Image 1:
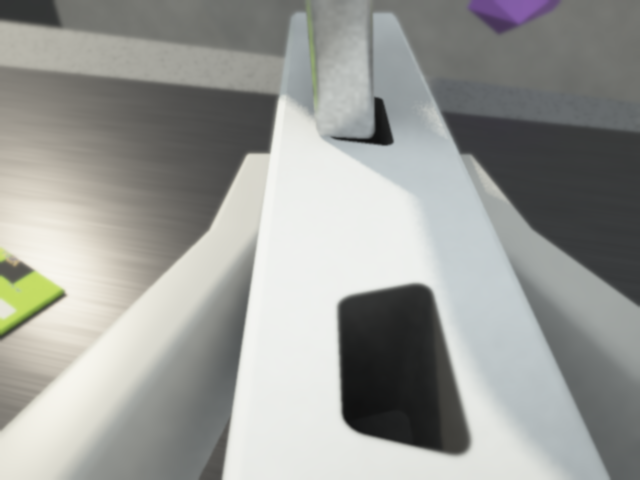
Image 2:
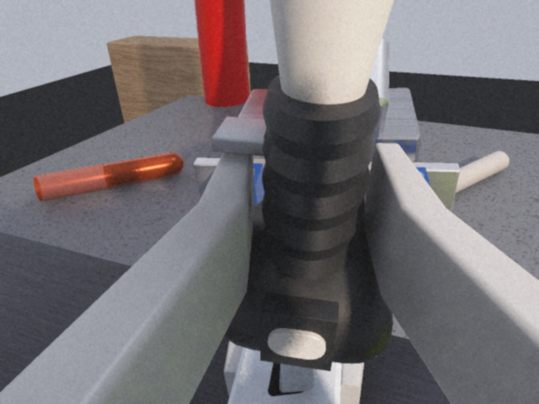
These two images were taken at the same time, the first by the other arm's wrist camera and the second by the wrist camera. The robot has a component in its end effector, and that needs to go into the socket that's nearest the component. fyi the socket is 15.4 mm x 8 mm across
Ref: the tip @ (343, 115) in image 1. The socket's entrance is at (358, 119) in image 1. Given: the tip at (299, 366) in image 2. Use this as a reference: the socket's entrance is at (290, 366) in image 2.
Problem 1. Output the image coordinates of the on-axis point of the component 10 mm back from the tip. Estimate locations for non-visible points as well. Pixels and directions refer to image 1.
(339, 37)

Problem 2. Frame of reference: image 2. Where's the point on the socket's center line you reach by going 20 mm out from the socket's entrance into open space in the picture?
(286, 300)

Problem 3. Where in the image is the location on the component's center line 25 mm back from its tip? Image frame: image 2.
(306, 281)

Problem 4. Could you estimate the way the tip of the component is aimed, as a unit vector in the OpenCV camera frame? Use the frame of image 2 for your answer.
[-0.02, 0.84, 0.54]

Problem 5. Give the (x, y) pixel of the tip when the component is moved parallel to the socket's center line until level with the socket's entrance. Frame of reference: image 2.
(299, 367)

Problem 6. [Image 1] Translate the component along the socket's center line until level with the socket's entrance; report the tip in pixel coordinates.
(342, 119)

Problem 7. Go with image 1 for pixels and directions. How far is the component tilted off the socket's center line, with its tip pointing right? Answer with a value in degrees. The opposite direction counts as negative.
5

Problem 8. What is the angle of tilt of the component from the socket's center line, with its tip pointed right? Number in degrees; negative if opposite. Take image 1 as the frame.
5

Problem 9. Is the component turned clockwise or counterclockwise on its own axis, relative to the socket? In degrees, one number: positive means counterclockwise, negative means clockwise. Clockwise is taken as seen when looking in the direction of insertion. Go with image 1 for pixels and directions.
0

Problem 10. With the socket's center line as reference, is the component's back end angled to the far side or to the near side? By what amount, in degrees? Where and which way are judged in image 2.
near side, 1 deg
